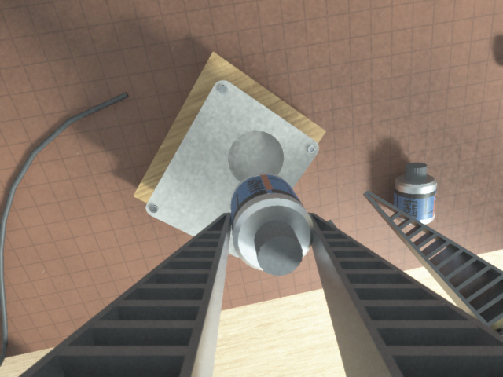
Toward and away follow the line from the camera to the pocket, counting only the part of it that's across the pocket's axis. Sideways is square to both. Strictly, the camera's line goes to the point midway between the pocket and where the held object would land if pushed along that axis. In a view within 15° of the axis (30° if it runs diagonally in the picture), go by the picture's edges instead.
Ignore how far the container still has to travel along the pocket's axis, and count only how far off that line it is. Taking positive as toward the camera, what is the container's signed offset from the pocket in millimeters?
-8.8 mm
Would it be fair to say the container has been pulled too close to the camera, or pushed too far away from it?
pushed
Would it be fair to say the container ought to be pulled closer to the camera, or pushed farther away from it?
pulled
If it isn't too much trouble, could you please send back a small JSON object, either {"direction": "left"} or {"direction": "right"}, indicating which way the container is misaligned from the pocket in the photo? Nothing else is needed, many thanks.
{"direction": "left"}
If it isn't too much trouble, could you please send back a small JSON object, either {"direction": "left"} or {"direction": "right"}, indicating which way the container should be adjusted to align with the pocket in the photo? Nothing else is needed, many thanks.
{"direction": "right"}
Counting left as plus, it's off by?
6.8 mm
